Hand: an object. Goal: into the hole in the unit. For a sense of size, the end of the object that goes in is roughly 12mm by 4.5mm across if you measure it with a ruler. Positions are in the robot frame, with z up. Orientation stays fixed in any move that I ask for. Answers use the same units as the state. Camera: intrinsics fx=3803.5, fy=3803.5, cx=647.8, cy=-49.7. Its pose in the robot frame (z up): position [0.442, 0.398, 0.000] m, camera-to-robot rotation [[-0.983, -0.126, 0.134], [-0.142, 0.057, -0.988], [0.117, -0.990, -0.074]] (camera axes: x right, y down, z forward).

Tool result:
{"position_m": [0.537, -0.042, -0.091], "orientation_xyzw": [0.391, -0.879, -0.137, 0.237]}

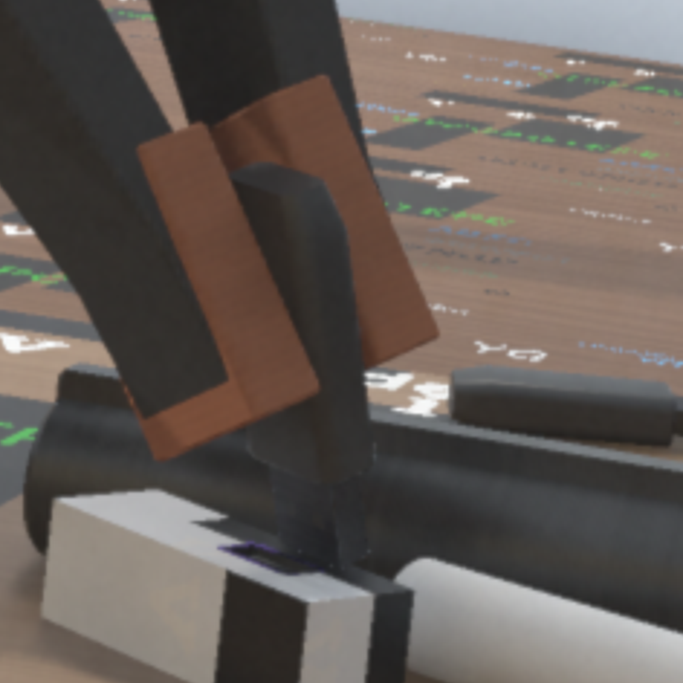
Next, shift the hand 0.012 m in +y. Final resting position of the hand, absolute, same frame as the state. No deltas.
[0.537, -0.030, -0.091]

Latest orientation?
[0.391, -0.879, -0.137, 0.237]
